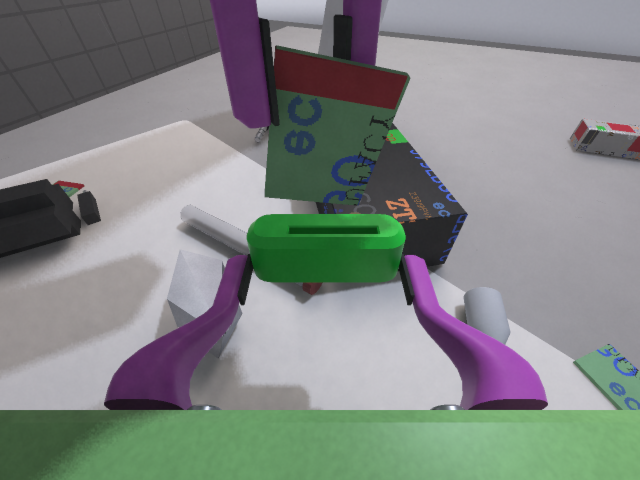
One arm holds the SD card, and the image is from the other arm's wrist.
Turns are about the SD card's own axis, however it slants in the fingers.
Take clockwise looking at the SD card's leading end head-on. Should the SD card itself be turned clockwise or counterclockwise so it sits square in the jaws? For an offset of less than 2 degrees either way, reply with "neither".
clockwise
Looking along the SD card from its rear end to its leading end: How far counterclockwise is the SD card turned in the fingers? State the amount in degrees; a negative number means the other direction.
-21
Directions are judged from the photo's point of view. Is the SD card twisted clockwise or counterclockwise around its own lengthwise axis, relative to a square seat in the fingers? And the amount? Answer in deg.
21 degrees clockwise
